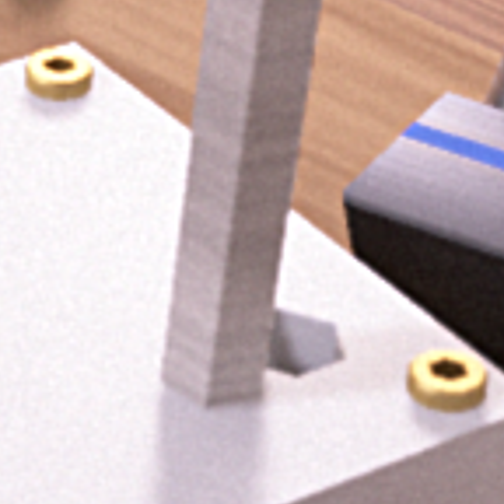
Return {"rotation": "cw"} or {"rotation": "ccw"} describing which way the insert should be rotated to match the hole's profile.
{"rotation": "ccw"}
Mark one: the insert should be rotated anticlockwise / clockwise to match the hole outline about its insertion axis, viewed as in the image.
anticlockwise
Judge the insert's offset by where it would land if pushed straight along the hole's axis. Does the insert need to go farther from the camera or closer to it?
Farther from the camera, by 6.1 mm.
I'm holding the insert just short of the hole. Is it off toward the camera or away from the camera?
It's off toward the camera.
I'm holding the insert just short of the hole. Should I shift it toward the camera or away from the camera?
I should shift it away from the camera.
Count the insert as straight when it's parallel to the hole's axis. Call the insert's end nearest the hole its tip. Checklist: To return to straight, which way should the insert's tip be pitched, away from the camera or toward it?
The tip should be pitched 7° toward the camera.
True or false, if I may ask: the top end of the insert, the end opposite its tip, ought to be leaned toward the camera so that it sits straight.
False
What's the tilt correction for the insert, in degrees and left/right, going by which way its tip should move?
3° right
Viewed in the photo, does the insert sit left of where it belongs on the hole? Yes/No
Yes
